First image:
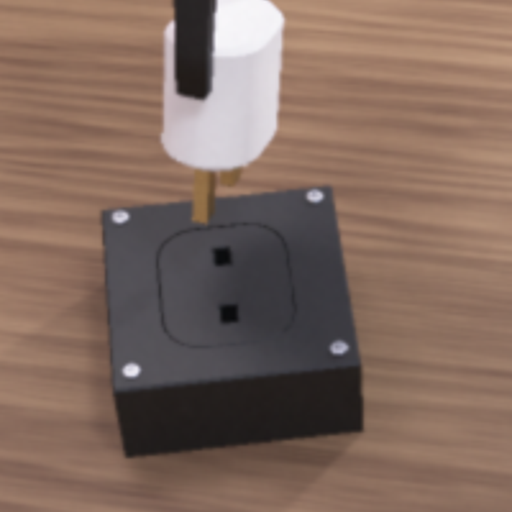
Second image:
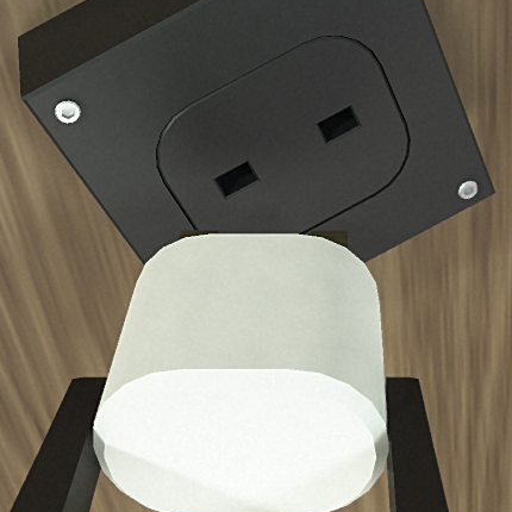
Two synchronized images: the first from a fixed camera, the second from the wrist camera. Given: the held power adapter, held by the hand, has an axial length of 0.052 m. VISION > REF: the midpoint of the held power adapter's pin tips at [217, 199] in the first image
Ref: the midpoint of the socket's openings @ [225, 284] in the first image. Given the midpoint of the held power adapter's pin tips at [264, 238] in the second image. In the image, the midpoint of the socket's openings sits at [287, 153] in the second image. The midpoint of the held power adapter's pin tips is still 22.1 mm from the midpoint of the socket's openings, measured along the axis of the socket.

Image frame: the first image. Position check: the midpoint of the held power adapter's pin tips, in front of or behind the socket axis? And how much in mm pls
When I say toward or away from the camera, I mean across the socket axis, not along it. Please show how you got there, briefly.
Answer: The first image: tip at [217, 199], socket at [225, 284]
The second image: tip at [264, 238], socket at [287, 153]
Let g be the gap along the axis, d the offset away from the first image's camera, and s the offset to the right in the first image
s ≈ 0.5 mm
In the first image it looks 22.8 mm out along the axis: 0.7 g + 0.72 d = 22.8
In the second image it looks -10.3 mm across the axis (right is positive): -1.0 d - 0.01 s = -10.3
Solving: g = 22.0 mm, d = 10.3 mm
So: Behind, 10.3 mm
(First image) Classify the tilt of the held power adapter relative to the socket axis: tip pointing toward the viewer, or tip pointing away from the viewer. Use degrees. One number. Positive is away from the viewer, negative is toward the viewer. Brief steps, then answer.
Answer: Tip at [217, 199]
50 mm back along its center line: [224, 26]
If it were straight, that would be at [200, 54]
The difference has a component of 31.1 px away from the viewer
At about 2.56 px/mm, that's 31.1 / 2.56 = 12.1 mm
Its tail end leans asin(12.1 / 50) = 14° that way, so its tip points toward the viewer
So: -14
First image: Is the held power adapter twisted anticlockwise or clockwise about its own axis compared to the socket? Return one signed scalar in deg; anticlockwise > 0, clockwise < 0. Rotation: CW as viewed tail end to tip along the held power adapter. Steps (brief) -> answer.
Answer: Across its tip, its midline runs from [210, 198] to [224, 201]
Matched to the socket, that would run from [209, 199] to [224, 199]
So it's rolled about 24° clockwise
So: -24
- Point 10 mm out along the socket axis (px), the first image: [222, 258]
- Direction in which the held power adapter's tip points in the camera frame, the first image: [-0.08, 0.78, 0.62]
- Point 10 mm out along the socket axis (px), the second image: [301, 178]
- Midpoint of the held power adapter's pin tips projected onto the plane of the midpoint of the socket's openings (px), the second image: [239, 176]
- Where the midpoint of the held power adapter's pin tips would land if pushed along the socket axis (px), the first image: [223, 257]
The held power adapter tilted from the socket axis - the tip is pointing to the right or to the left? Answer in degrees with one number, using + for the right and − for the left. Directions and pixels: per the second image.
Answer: +15
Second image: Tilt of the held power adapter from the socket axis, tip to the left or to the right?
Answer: Right
